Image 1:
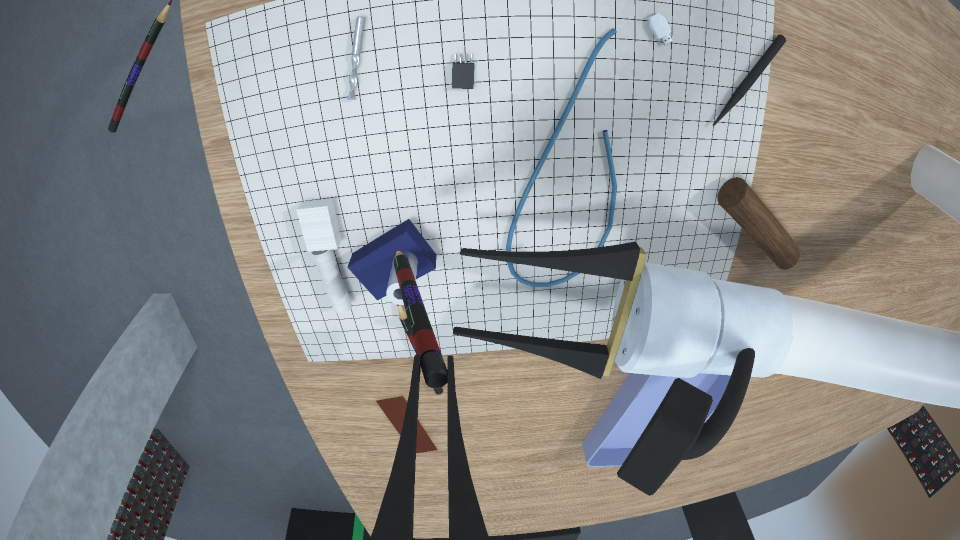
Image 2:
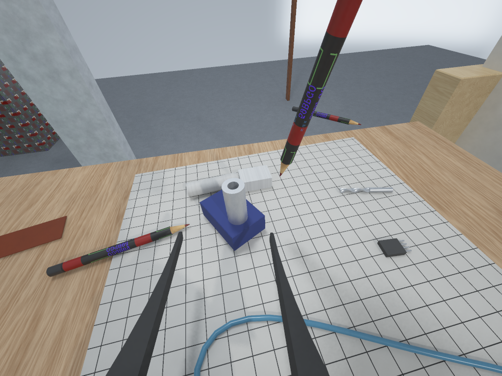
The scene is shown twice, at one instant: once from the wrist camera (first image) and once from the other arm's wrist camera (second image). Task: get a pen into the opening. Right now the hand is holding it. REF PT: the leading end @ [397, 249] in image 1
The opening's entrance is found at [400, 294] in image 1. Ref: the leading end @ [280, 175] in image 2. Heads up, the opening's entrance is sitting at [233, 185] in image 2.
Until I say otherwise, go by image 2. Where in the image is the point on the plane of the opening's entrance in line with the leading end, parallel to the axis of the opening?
[279, 181]
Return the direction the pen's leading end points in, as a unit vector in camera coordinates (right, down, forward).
[-0.13, 0.56, 0.82]
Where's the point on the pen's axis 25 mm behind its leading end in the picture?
[288, 154]
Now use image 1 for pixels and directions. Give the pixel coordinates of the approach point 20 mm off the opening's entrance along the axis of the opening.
[397, 312]
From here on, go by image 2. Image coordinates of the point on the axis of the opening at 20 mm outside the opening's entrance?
[230, 166]
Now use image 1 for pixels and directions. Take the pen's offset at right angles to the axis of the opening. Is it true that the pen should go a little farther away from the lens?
Yes
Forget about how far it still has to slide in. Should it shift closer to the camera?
No
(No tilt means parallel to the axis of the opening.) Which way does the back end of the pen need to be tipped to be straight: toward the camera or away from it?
The back end needs to be tipped away from the camera.
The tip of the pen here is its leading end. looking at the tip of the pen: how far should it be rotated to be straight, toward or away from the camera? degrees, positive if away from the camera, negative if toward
-12°
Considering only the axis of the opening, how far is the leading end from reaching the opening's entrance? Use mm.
6.3 mm
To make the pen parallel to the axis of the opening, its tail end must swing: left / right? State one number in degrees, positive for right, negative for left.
-11
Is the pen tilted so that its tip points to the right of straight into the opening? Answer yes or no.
no
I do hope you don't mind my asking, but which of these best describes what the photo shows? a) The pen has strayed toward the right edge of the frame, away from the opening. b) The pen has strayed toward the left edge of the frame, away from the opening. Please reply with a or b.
b
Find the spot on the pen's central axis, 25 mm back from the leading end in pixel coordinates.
[402, 265]
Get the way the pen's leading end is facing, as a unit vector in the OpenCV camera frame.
[-0.28, -0.41, 0.87]
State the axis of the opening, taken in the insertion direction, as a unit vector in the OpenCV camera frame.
[-0.06, -0.55, 0.83]
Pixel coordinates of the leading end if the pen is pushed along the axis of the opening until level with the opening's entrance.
[398, 245]
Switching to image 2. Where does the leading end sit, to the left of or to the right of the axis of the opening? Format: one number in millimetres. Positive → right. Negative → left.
+39.4
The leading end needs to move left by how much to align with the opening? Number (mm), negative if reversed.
+39.4
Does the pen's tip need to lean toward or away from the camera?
It needs to lean toward the camera.
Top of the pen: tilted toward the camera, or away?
Toward
